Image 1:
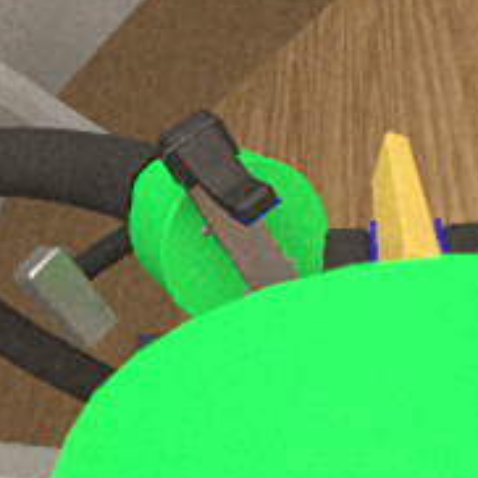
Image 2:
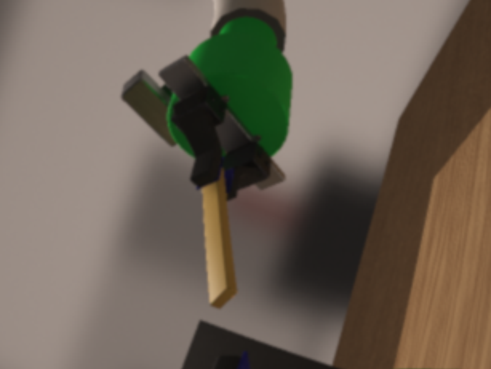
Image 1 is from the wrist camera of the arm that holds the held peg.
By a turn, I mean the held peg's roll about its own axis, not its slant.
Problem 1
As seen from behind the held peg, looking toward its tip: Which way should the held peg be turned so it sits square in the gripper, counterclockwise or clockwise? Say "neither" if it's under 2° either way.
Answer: counterclockwise
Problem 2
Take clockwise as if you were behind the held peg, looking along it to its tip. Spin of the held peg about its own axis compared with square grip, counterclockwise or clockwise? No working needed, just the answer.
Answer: clockwise
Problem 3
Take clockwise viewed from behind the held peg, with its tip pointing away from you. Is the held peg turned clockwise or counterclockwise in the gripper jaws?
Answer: clockwise
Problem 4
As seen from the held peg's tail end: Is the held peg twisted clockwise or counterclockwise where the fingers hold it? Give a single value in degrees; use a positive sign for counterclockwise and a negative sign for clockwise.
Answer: -18
